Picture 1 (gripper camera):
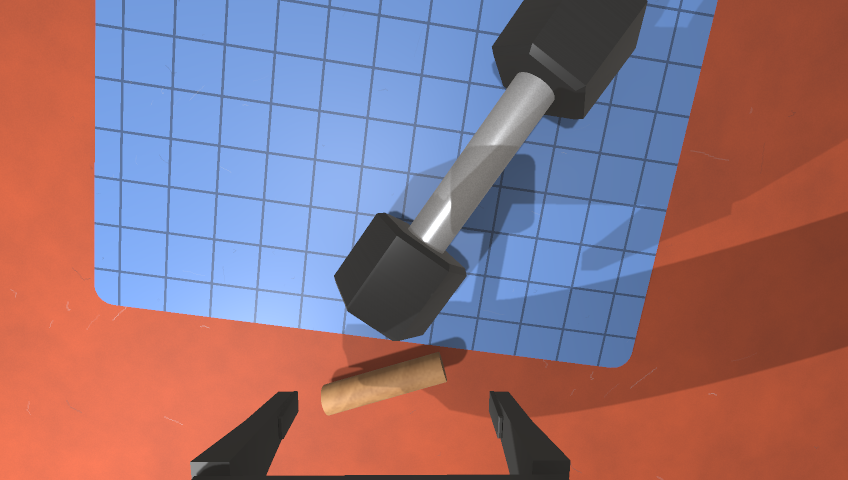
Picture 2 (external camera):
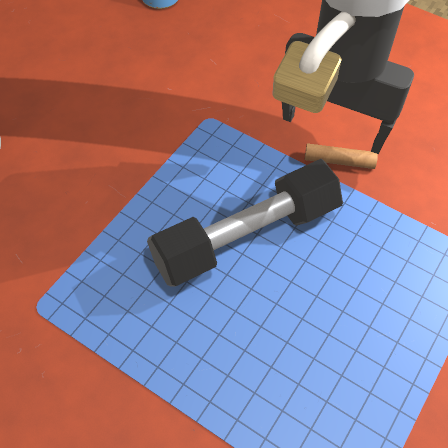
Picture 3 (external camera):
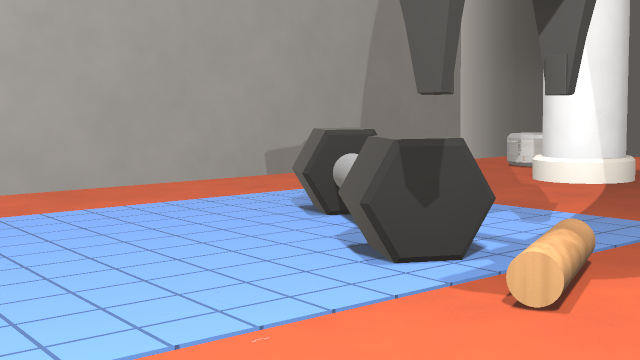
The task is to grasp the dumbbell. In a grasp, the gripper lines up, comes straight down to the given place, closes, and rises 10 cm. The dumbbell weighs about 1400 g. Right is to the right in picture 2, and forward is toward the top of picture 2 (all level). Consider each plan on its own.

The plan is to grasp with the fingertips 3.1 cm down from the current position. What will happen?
The fingers miss it, and close on air.

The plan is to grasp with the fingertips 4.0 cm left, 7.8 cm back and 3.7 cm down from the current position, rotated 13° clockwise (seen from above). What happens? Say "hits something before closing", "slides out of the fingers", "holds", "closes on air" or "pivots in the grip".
slides out of the fingers
